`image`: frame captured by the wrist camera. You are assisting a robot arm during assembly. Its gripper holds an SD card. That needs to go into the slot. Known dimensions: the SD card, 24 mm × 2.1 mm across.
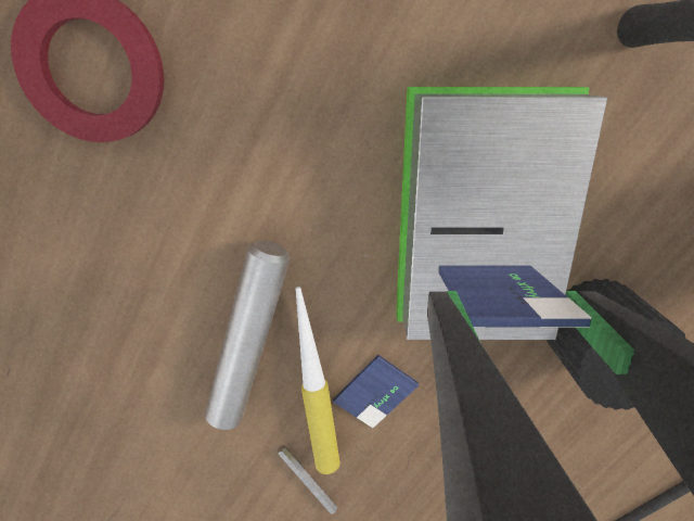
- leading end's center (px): (484, 268)
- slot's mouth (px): (467, 231)
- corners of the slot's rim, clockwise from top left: (431, 227), (503, 227), (502, 234), (430, 234)
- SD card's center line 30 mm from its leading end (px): (526, 318)
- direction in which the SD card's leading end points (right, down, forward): [0.00, -0.31, 0.95]
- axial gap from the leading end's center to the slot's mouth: 35.1 mm
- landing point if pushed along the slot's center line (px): (455, 225)

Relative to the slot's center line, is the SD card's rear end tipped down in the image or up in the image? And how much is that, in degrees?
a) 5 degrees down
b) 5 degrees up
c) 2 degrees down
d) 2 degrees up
b

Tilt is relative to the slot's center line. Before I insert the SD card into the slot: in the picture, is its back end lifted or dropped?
Lifted

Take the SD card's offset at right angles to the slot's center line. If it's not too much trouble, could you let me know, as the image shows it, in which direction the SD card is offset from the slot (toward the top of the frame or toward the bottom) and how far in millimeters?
Toward the top of the frame, 2.0 mm

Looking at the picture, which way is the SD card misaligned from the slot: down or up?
Up

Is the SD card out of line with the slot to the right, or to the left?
left

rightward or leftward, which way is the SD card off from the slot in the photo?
leftward
